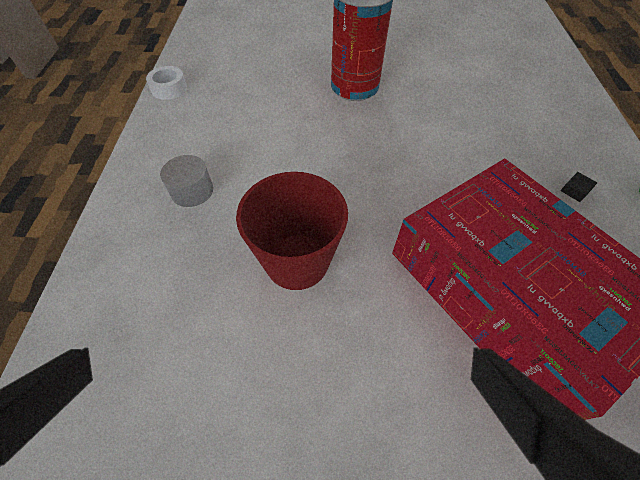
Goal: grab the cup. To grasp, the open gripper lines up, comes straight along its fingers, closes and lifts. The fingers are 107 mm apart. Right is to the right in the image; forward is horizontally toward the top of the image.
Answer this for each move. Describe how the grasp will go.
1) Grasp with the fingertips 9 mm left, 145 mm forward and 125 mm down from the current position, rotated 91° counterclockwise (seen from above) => It's held firmly, and lifts cleanly.
